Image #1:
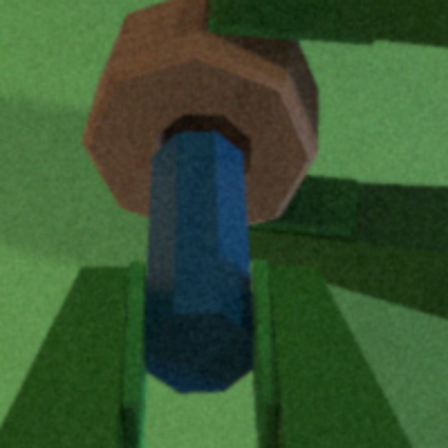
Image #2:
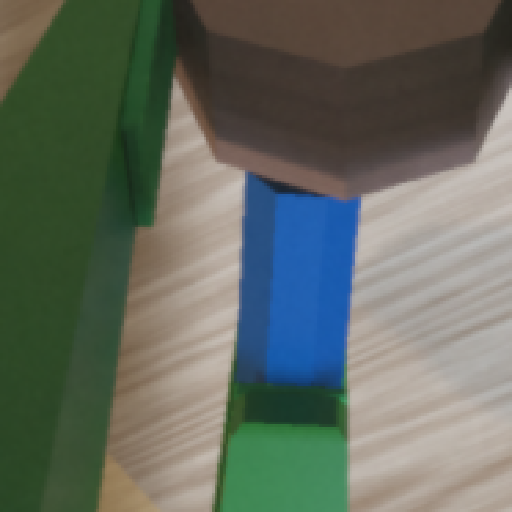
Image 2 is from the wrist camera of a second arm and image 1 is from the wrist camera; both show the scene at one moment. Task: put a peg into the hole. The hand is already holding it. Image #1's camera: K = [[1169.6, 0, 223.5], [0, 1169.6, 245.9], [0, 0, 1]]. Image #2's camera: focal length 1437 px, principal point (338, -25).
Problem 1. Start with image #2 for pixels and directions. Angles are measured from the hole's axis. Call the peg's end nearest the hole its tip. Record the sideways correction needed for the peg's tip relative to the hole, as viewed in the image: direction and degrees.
Left, 4°
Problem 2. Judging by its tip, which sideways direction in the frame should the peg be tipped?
Left
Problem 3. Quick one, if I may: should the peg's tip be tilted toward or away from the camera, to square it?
Toward
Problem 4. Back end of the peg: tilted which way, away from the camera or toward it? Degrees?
Toward the camera, 6°
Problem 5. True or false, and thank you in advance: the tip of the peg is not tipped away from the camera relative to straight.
False
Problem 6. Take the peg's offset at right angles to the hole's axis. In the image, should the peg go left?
No
